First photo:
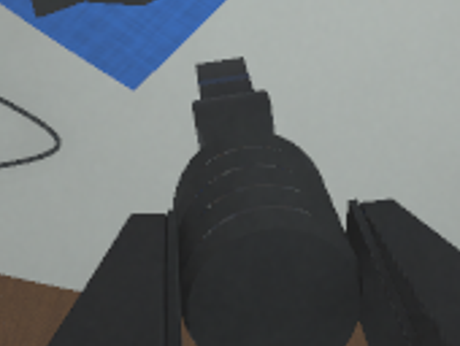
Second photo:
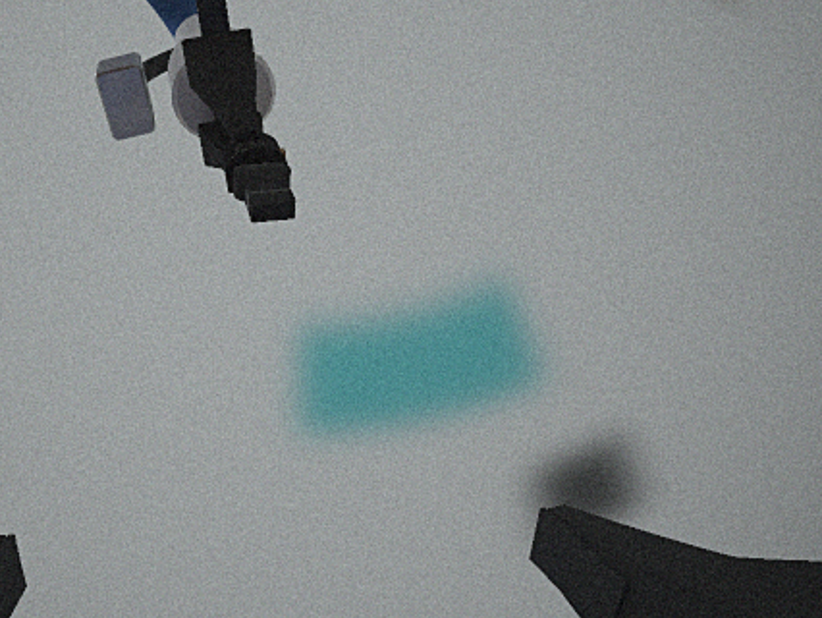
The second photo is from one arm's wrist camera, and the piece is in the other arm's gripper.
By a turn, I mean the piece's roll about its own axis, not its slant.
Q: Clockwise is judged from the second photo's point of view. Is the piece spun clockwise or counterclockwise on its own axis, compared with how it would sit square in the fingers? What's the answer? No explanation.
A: Clockwise
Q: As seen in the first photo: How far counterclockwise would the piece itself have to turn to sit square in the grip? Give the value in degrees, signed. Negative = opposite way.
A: -7
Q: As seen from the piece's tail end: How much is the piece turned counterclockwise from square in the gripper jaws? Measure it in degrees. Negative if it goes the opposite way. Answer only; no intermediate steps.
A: 7
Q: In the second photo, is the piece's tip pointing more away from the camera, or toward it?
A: Toward
